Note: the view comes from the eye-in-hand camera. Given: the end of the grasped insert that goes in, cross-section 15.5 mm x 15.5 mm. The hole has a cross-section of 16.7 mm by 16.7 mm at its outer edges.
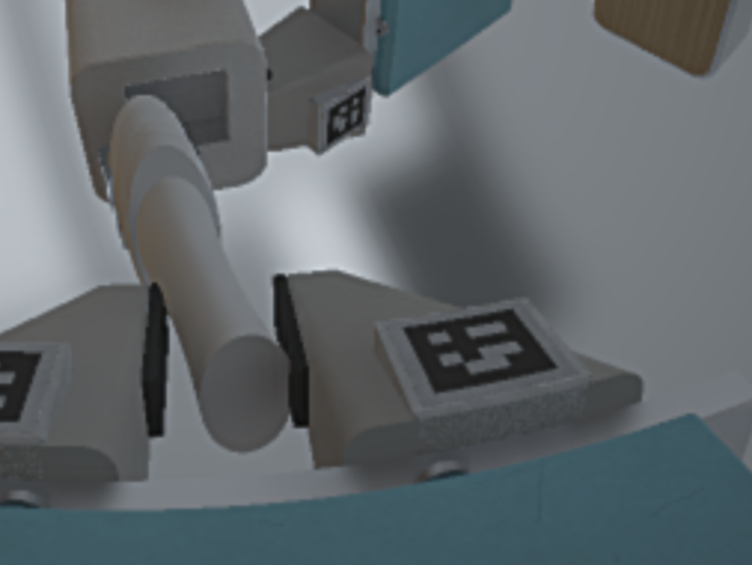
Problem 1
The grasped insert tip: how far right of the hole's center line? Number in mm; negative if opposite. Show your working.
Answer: Tip at (147, 172), hole at (179, 116)
Gap along the axis ≈ 2.7 mm
Pushed straight in, it lands at (145, 160)
Its miss has a component of 41.5 px left
Scale that way ≈ 5.78 px/mm
Offset = 41.5 / 5.78 = 7.2 mm
Answer: -7.2
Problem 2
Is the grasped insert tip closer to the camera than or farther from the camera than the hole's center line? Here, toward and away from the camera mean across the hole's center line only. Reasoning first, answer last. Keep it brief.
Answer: Tip at (147, 172), hole at (179, 116)
Gap along the axis ≈ 2.7 mm
Pushed straight in, it lands at (145, 160)
Its miss has a component of 37.6 px farther from the camera
Scale that way ≈ 4.01 px/mm
Offset = 37.6 / 4.01 = 9.4 mm
Answer: Farther
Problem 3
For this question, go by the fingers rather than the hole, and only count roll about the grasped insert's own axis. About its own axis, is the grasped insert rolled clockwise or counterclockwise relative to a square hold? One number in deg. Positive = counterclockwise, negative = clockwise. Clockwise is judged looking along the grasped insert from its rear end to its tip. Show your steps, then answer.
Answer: Across its tip, its midline runs from (107, 182) to (188, 161)
Square in the fingers, that would run from (106, 180) to (188, 163)
So it's rolled about 3° counterclockwise
Answer: 3
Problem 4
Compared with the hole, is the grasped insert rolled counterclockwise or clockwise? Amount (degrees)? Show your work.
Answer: Across its tip, its midline runs from (107, 182) to (188, 161)
Matched to the hole, that would run from (107, 182) to (188, 161)
So it's rolled about 0°
Answer: 0°
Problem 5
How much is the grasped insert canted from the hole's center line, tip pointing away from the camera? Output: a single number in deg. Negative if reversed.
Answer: 12
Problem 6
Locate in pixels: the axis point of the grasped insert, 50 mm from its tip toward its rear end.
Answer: (241, 383)
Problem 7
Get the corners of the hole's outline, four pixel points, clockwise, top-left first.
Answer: (124, 87), (225, 71), (230, 141), (136, 157)
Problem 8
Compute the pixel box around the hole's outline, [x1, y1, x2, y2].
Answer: [124, 71, 230, 157]
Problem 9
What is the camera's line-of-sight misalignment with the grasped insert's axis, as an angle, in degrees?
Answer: 36°
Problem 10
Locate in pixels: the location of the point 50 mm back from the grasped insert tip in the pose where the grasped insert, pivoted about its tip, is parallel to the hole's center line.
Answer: (195, 436)
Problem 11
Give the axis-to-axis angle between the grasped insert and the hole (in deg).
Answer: 15°
